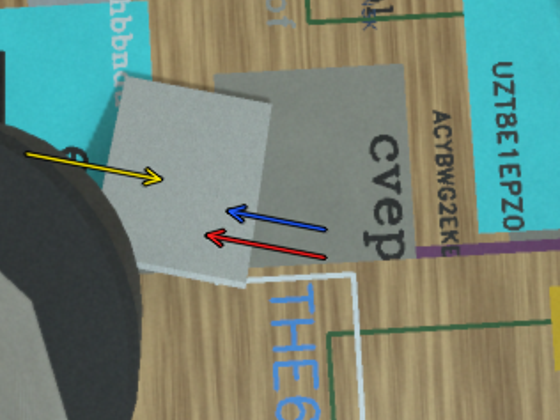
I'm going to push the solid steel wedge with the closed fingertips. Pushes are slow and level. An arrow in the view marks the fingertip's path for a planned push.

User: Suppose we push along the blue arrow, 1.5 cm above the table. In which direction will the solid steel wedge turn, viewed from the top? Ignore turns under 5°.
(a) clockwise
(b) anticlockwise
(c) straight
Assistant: c

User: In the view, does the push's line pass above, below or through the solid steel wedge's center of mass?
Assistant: Through it

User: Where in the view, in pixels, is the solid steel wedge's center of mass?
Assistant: (178, 201)

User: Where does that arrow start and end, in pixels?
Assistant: From (324, 229) to (229, 211)
